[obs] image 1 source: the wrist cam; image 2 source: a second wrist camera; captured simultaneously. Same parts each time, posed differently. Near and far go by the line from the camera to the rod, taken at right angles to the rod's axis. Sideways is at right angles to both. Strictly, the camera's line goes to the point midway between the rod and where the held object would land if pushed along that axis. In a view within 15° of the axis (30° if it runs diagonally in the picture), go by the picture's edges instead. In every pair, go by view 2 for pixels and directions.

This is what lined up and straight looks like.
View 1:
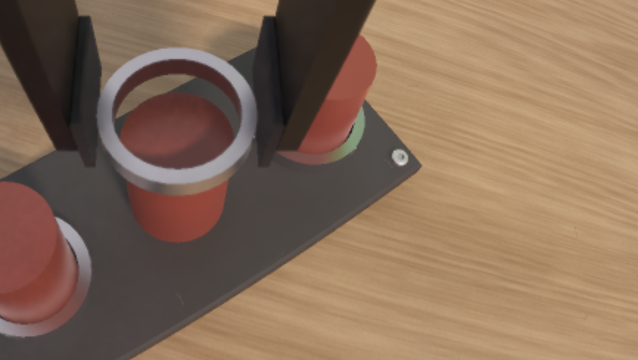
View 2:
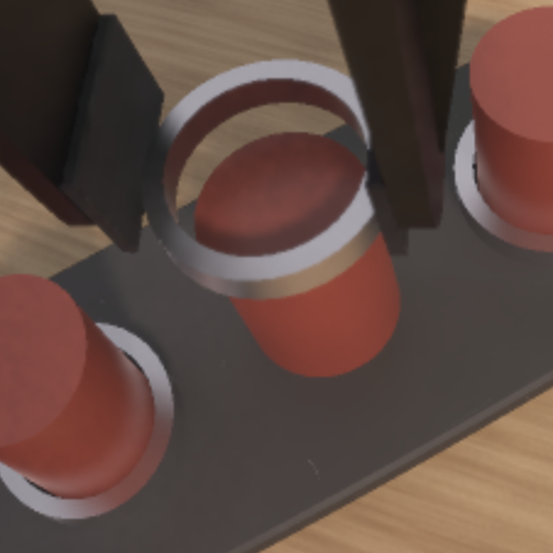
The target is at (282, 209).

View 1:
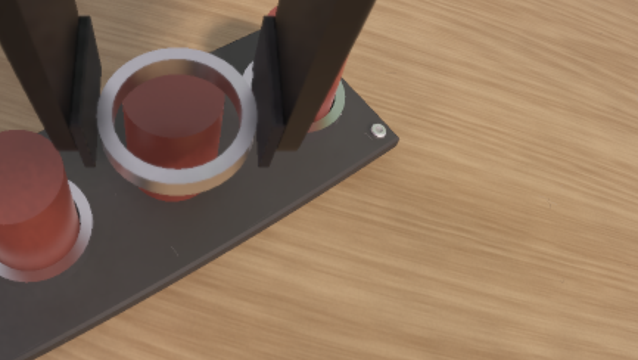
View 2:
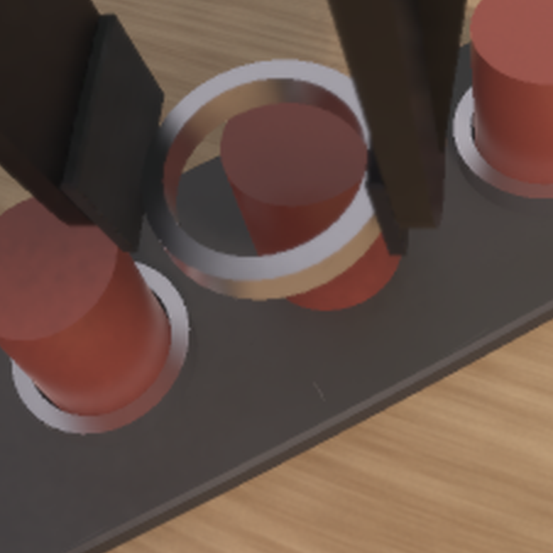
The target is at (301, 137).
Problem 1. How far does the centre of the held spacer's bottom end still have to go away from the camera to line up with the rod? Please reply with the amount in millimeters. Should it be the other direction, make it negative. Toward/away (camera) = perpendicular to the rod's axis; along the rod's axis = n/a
16
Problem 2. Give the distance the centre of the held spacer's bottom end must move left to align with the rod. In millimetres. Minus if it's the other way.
-6
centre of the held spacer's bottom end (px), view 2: (272, 185)
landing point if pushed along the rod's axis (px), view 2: (289, 235)
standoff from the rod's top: 12 mm

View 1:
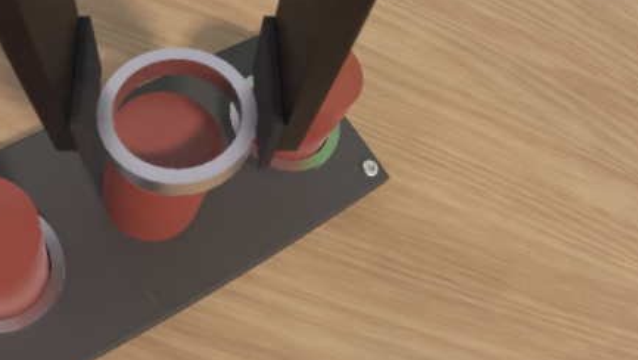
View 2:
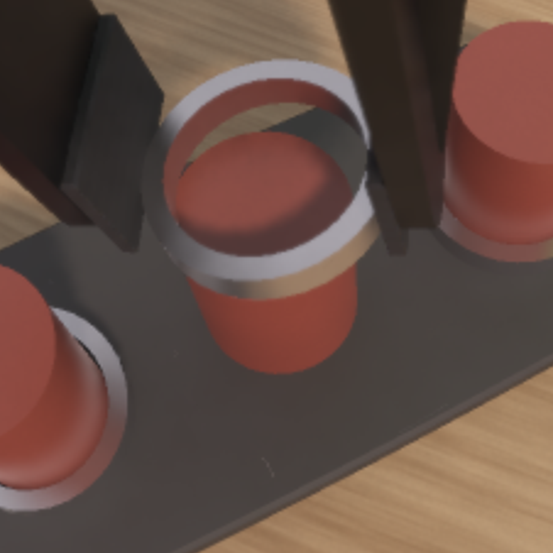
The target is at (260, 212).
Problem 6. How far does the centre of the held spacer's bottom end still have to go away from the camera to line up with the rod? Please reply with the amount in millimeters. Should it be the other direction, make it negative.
-1
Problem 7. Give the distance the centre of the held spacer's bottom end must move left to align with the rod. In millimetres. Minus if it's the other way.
2
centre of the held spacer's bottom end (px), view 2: (272, 185)
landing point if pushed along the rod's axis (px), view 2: (275, 200)
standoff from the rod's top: 4 mm

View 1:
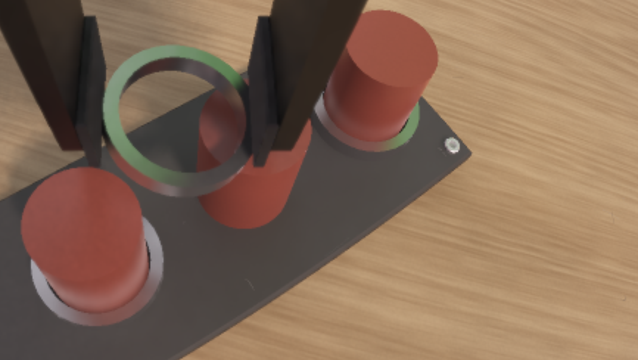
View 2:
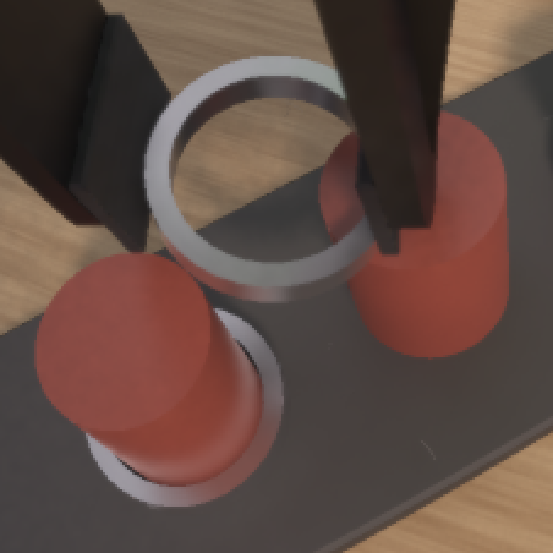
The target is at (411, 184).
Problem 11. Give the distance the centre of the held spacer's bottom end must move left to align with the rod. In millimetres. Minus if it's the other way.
-17
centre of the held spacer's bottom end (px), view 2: (274, 184)
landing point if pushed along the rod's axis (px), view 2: (282, 204)
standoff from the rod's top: 5 mm

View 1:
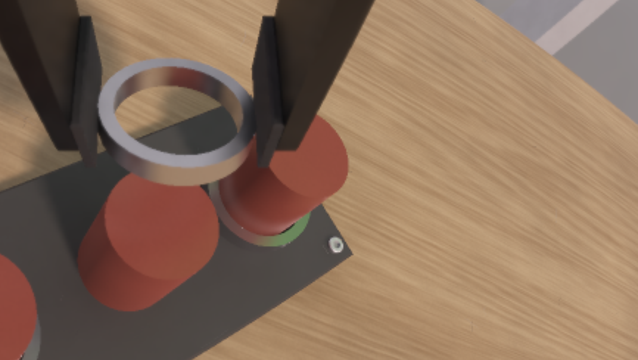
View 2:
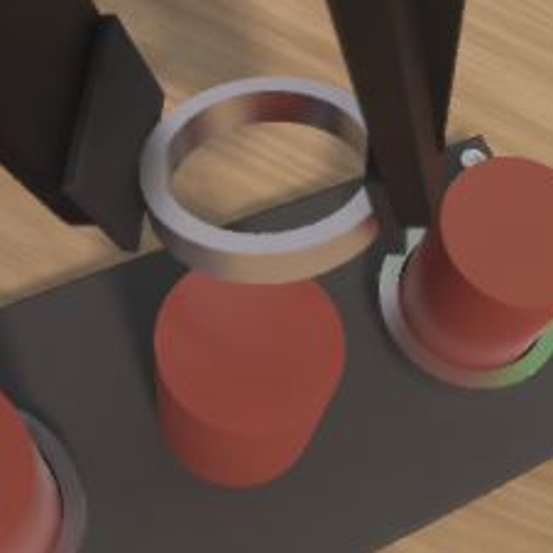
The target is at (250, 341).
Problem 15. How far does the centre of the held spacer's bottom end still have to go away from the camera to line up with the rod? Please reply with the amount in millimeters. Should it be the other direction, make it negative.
-17
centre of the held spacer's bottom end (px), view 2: (269, 188)
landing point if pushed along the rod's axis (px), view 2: (262, 221)
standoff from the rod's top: 9 mm

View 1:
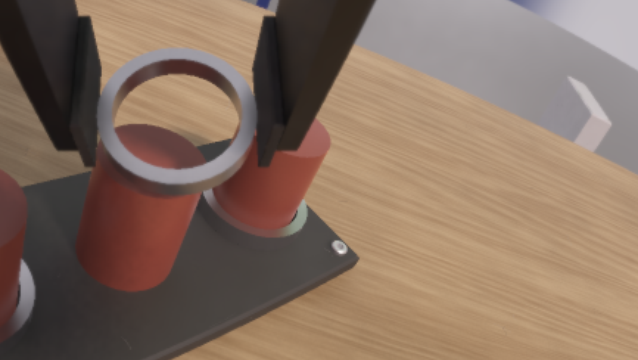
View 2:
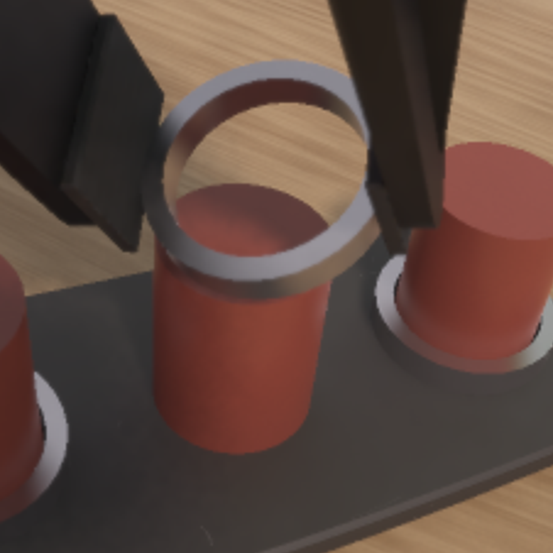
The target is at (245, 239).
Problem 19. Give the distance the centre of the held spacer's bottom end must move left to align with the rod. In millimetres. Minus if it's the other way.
3
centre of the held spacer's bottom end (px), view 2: (272, 185)
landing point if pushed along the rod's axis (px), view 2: (265, 243)
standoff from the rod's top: 10 mm
